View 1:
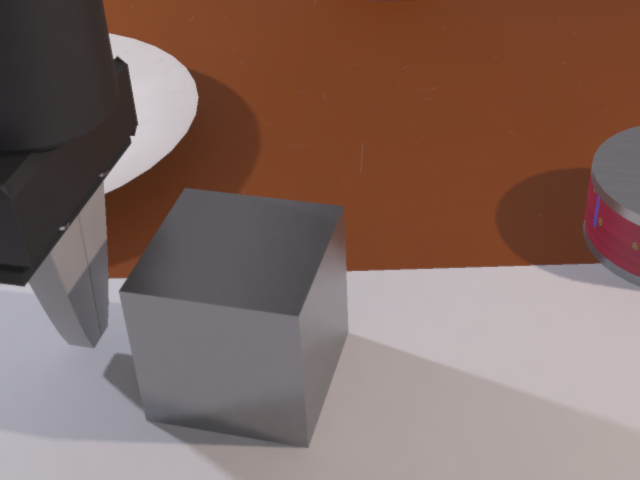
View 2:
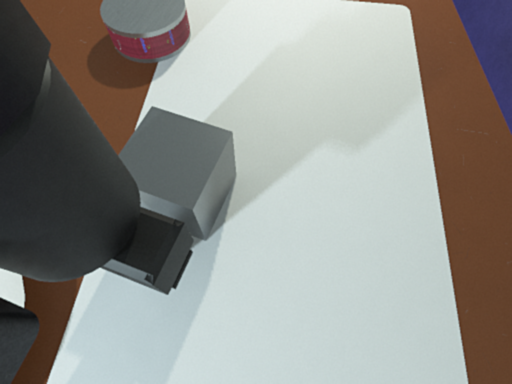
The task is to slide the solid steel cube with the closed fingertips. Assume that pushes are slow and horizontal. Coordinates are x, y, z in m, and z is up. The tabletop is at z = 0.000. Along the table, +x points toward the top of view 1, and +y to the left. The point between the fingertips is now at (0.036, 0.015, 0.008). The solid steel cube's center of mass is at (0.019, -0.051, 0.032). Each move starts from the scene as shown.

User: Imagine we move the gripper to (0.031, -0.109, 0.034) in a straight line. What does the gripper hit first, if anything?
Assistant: The solid steel cube

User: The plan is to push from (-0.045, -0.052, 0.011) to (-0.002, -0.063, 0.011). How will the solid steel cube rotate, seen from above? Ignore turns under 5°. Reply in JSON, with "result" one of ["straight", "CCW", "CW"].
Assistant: {"result": "CCW"}

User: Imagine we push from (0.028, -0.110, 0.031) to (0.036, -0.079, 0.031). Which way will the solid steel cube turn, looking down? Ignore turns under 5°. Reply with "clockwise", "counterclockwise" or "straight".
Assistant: counterclockwise

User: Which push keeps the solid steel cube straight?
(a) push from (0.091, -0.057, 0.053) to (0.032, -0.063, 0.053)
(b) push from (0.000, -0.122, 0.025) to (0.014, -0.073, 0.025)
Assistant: (b)

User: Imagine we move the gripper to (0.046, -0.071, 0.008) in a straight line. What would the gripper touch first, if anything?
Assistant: The solid steel cube

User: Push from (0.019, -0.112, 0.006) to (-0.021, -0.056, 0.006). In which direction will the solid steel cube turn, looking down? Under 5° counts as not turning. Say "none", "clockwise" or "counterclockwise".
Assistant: clockwise
